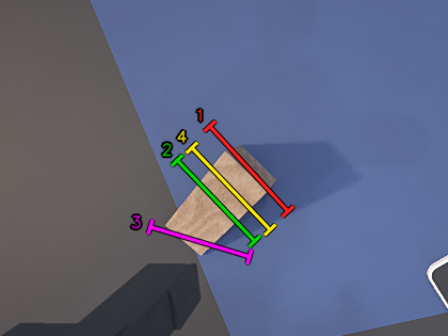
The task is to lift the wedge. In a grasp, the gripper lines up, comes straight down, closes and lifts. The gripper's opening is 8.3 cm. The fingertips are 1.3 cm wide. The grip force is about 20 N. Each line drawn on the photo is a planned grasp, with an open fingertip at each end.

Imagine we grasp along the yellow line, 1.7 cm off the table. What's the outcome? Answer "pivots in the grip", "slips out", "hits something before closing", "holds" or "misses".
holds
